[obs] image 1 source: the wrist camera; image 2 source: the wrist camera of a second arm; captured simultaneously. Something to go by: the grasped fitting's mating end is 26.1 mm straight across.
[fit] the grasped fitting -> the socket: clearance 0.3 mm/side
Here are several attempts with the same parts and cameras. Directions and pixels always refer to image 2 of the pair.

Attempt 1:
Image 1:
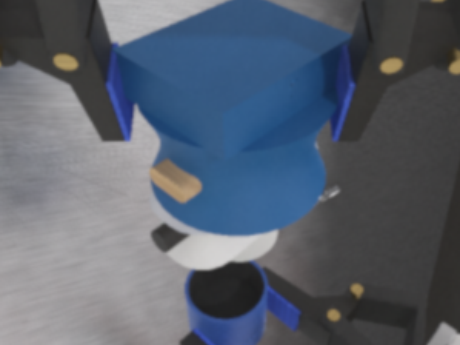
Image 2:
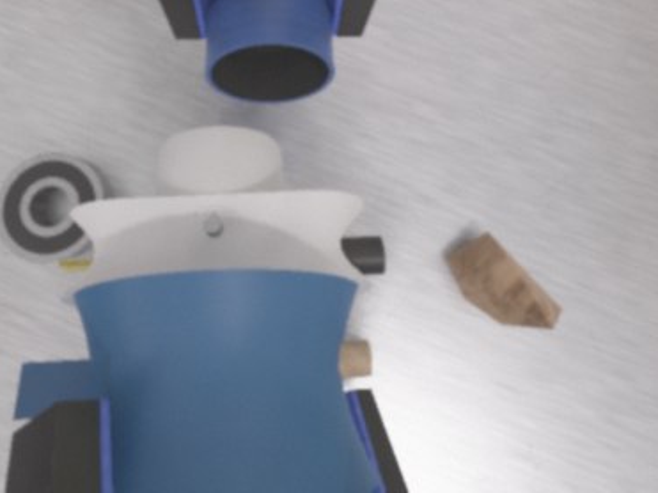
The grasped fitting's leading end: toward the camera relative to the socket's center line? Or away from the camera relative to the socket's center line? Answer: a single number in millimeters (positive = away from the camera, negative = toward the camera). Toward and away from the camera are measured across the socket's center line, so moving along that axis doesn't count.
4.6
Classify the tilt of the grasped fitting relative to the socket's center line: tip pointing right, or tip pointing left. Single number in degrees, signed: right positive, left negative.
-1
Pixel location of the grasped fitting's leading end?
(220, 149)

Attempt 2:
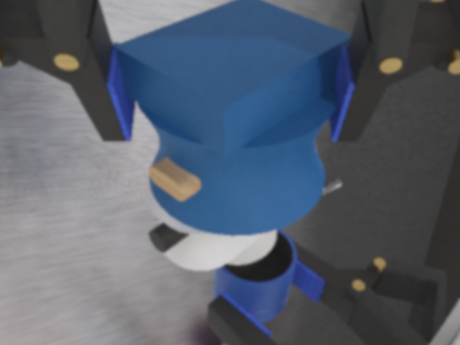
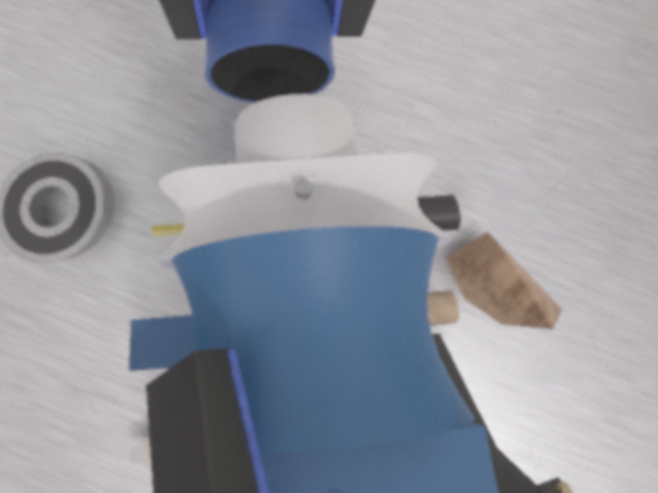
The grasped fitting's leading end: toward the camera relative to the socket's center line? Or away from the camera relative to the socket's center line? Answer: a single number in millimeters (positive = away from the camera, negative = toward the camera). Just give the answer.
5.0
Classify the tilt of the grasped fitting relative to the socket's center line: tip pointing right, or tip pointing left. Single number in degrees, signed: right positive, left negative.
-3
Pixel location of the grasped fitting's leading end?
(292, 117)

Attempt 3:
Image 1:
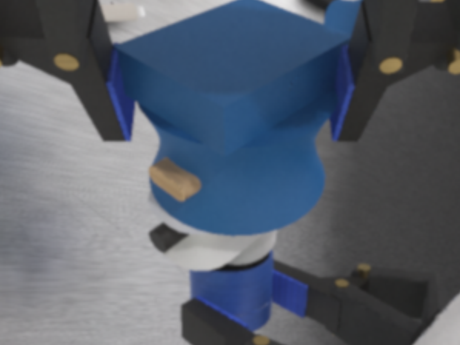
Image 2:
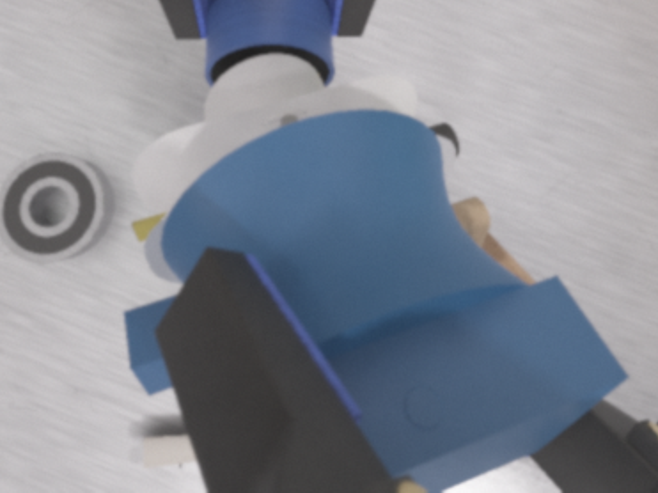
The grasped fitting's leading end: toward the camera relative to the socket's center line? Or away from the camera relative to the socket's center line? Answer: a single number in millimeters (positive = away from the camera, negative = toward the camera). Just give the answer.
-1.6
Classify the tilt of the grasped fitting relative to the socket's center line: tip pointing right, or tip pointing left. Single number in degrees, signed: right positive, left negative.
-16
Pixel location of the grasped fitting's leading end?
(262, 98)

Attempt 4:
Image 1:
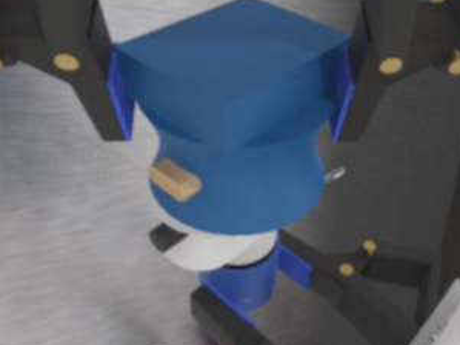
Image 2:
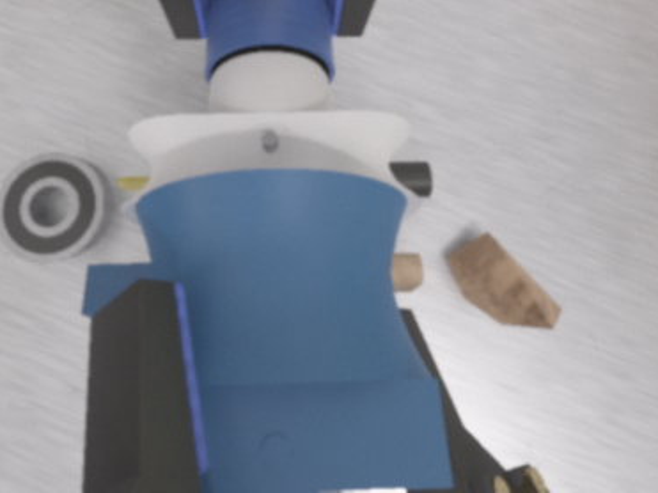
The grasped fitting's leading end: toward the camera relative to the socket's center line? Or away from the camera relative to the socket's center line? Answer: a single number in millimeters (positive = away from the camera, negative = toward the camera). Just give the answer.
0.0
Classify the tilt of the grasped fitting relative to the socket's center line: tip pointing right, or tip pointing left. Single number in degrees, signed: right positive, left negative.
0
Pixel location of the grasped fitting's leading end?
(269, 80)

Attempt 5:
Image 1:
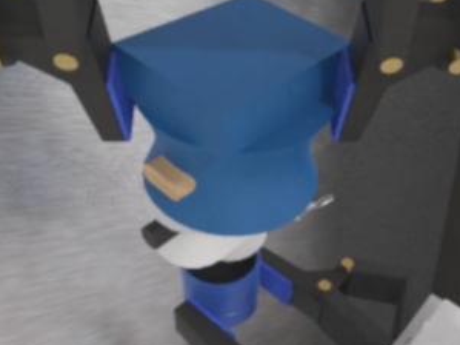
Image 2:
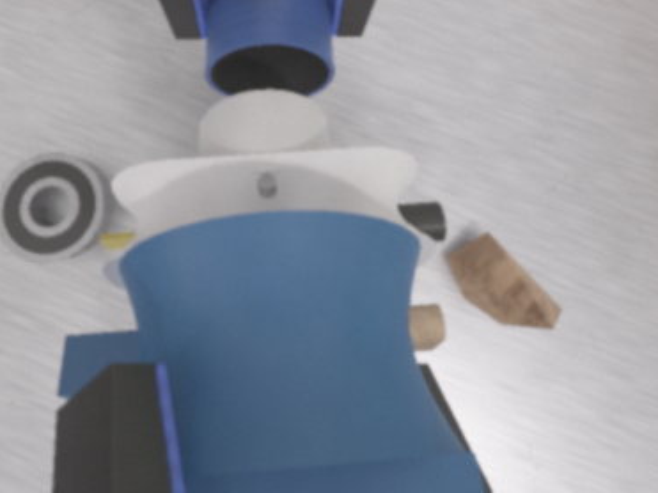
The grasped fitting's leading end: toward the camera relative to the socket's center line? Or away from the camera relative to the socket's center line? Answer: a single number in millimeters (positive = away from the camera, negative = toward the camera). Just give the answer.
-2.6
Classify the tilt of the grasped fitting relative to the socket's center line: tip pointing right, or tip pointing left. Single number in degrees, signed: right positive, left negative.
-2
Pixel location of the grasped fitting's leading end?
(263, 122)

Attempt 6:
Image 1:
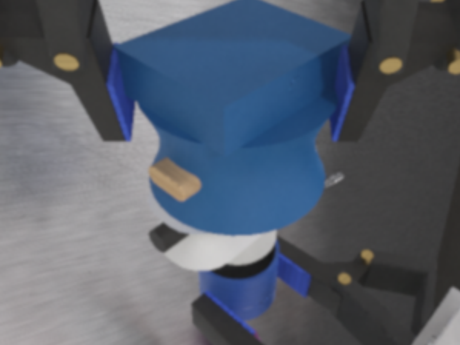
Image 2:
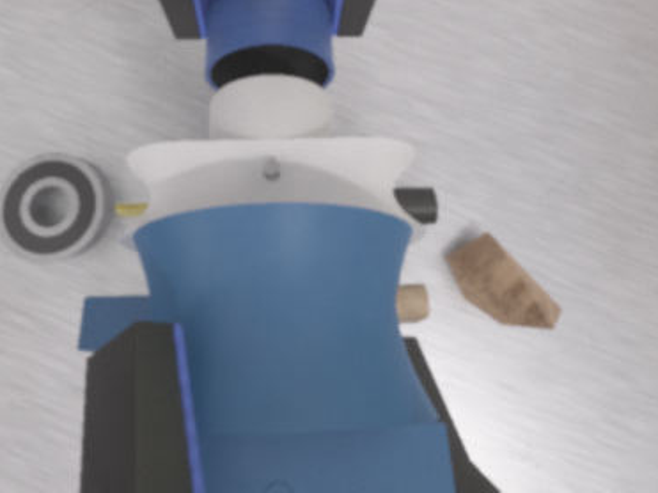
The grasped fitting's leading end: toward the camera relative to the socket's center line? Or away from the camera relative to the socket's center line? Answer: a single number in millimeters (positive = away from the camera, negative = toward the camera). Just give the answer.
0.0
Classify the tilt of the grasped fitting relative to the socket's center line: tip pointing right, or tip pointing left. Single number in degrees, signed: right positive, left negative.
0
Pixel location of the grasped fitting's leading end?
(270, 102)
